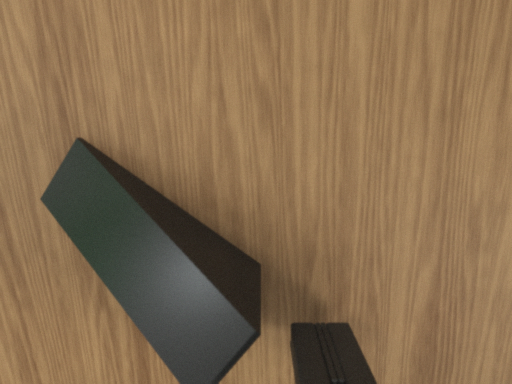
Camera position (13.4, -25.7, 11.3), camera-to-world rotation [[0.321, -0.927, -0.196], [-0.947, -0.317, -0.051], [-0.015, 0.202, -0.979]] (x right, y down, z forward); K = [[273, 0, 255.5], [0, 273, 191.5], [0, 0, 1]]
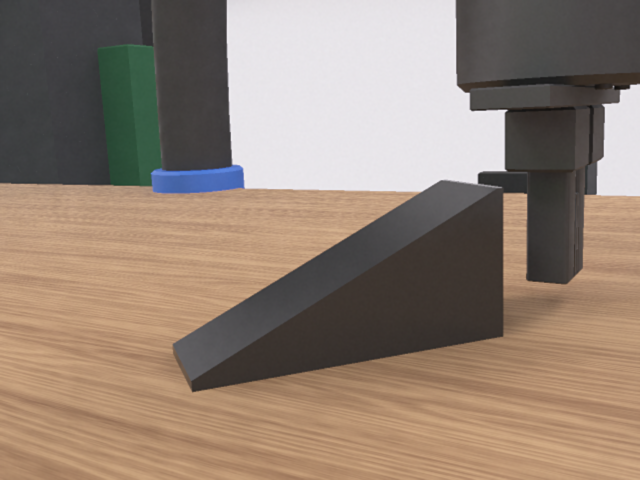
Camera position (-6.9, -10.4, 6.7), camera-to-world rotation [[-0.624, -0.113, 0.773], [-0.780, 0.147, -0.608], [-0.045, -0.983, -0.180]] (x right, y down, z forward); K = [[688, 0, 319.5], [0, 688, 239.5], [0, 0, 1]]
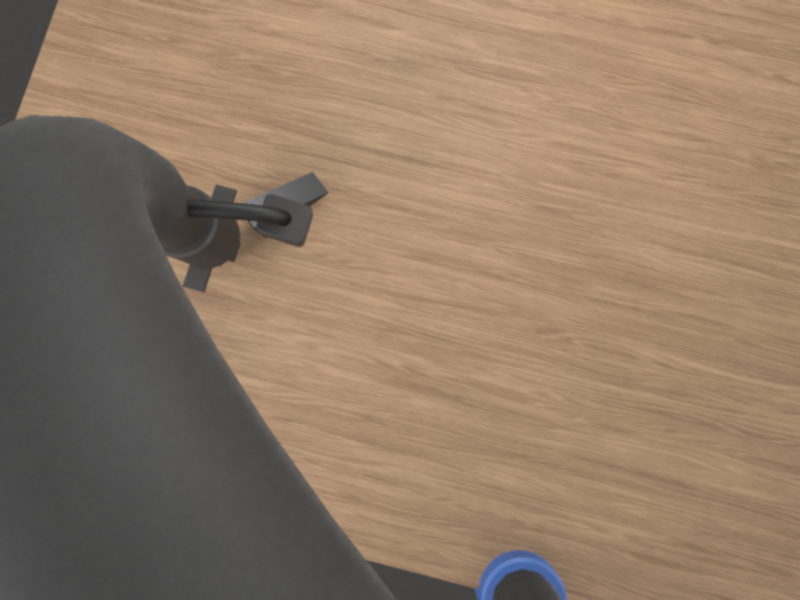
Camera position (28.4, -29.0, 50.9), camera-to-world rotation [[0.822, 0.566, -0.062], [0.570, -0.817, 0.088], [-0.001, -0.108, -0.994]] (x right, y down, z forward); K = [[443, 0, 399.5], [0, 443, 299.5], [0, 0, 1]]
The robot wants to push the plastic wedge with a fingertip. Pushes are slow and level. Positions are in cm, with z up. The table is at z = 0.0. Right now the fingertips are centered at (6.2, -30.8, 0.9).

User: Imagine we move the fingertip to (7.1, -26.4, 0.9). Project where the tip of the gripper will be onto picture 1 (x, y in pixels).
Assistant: (228, 285)

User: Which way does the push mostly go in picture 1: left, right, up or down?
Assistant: left

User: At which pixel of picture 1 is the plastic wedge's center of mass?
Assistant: (169, 264)

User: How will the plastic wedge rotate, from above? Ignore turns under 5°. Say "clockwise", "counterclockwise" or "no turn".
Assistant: no turn

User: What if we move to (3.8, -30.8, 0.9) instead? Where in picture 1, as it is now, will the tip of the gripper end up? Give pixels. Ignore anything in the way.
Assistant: (300, 378)

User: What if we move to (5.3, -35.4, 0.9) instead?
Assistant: (407, 382)

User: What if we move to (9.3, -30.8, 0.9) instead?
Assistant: (346, 273)

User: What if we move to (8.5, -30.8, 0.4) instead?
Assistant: (336, 282)

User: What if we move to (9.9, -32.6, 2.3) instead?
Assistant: (412, 291)

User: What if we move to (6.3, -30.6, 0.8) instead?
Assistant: (315, 329)
